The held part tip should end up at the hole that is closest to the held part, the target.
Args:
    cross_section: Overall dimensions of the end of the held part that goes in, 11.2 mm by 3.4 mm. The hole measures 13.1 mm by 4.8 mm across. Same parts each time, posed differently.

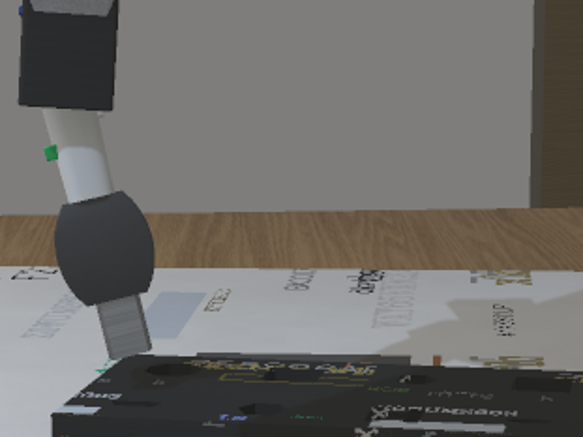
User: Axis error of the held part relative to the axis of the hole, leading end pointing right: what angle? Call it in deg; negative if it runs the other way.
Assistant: 13
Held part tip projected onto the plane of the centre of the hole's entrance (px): [132, 393]
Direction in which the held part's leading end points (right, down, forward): [0.23, 0.96, 0.14]

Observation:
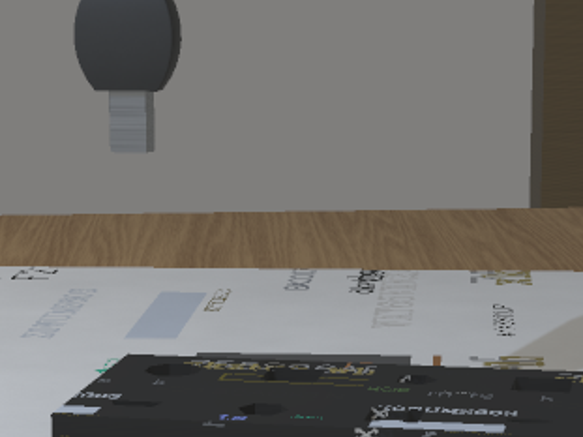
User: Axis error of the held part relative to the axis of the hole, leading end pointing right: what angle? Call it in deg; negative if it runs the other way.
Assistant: 0
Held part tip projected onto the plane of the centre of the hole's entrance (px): [136, 403]
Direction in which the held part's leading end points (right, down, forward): [0.01, 0.97, 0.23]

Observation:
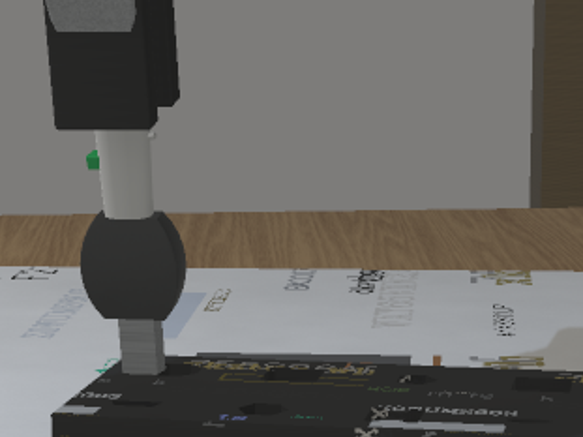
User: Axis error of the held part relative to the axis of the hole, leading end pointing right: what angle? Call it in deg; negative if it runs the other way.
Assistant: 3
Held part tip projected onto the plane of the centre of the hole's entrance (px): [142, 405]
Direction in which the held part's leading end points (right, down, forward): [0.05, 0.92, 0.38]

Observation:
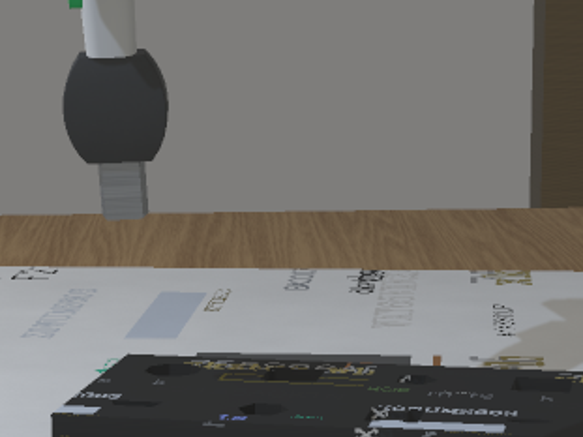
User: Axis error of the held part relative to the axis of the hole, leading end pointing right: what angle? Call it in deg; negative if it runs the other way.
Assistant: 3
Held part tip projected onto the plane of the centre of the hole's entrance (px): [130, 406]
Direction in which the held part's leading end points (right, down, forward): [0.05, 0.91, 0.42]

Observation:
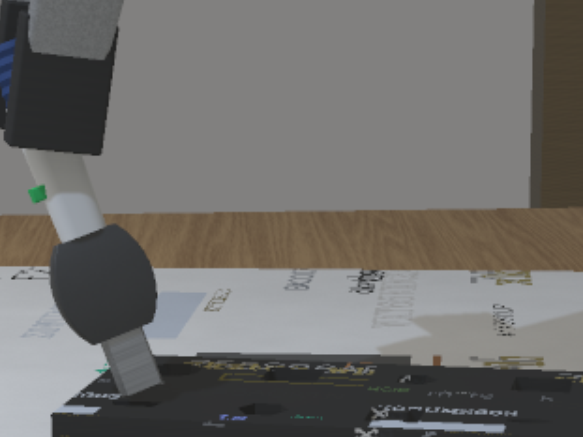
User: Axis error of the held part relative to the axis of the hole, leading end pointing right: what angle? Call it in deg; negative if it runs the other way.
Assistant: 19
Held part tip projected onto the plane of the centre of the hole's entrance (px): [143, 404]
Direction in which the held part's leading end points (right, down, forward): [0.35, 0.93, 0.13]

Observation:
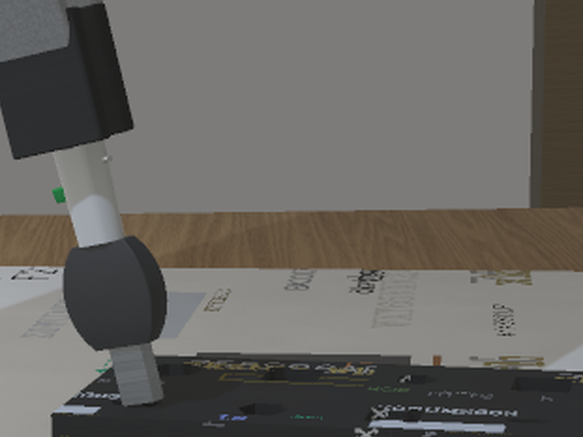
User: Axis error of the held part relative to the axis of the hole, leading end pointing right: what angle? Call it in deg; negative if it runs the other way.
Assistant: 12
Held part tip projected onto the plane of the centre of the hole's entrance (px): [141, 407]
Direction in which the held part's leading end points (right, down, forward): [0.23, 0.96, 0.17]
